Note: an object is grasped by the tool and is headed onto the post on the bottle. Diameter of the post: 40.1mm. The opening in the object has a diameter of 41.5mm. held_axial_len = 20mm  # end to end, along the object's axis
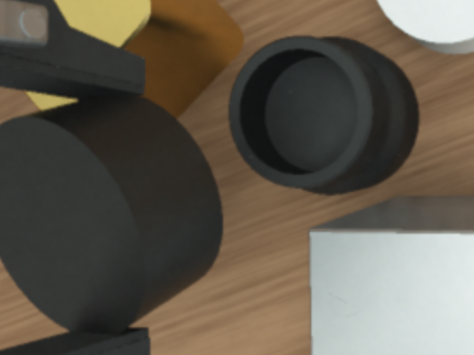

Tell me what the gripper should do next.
Tilt the object's tail end 16.1° up in the image and 15.0° toward the camera, pivoting on its leading end. Move the object 18.5 mm up in the image and 20.8 mm toward the camera. Then push it straight on.
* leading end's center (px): (142, 193)
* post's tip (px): (297, 111)
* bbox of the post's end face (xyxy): [229, 38, 368, 185]
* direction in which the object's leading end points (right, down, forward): [0.44, -0.29, 0.85]
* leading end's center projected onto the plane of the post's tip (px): (225, 183)
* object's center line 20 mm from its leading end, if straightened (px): (75, 201)
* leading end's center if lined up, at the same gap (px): (231, 103)
